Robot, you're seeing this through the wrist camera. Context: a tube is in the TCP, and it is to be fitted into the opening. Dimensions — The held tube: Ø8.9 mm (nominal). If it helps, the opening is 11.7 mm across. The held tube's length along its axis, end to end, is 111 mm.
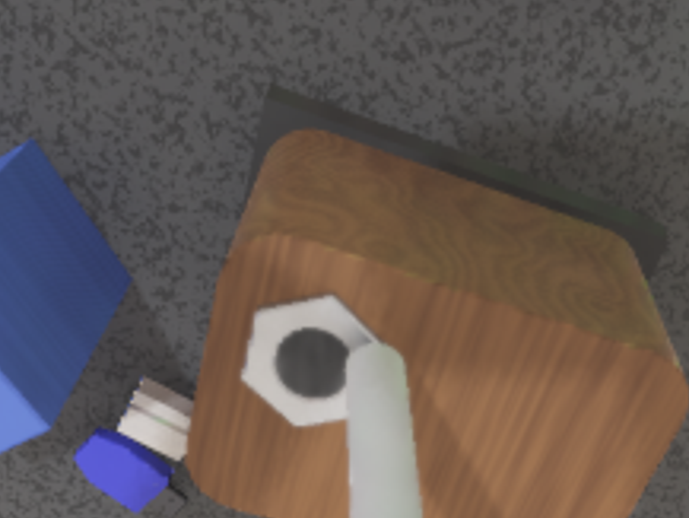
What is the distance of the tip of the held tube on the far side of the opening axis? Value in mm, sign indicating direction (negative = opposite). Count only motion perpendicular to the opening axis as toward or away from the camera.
-2.3
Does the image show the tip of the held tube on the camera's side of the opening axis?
Yes
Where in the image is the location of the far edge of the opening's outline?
(309, 400)
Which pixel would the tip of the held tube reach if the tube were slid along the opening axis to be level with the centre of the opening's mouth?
(375, 362)
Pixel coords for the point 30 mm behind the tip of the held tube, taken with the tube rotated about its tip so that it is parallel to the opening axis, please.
(365, 484)
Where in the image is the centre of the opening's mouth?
(313, 366)
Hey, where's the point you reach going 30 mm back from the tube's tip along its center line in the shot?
(385, 500)
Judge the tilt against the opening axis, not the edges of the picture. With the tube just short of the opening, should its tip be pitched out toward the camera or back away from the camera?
Back away from the camera
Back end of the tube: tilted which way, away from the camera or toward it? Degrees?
Away from the camera, 4°
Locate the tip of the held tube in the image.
(375, 369)
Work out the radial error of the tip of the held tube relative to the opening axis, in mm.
9.5 mm
